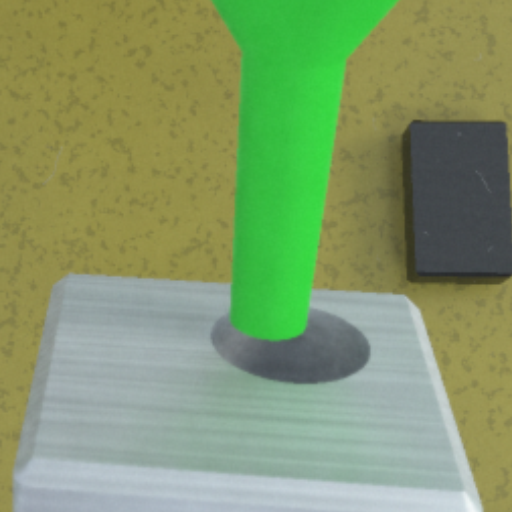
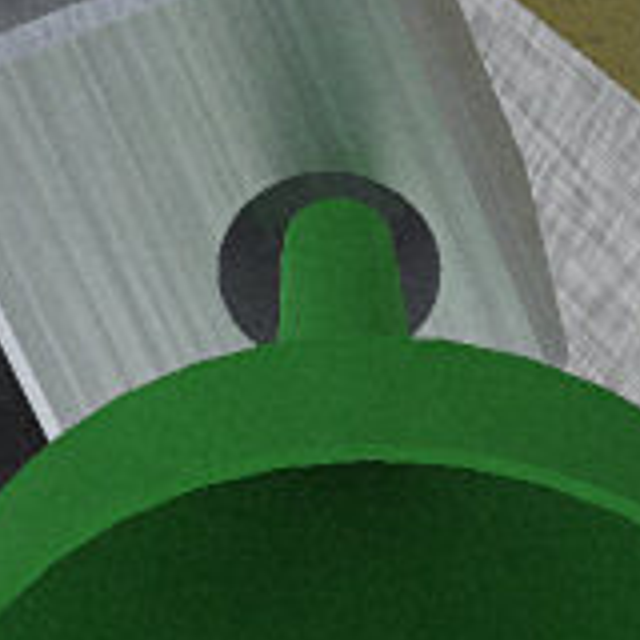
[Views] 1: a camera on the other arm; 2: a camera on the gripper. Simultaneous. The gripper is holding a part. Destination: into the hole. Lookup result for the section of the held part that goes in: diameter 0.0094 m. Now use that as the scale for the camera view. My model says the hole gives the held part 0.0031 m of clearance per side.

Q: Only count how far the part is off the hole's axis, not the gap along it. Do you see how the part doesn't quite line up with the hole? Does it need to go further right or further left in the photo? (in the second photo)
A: It needs to go further left.
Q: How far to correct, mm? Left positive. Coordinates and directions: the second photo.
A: 1 mm
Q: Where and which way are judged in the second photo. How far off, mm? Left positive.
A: -1 mm
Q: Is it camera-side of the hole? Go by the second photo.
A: Yes.
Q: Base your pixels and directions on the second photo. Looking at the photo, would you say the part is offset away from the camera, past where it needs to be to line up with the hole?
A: No
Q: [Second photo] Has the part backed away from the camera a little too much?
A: No
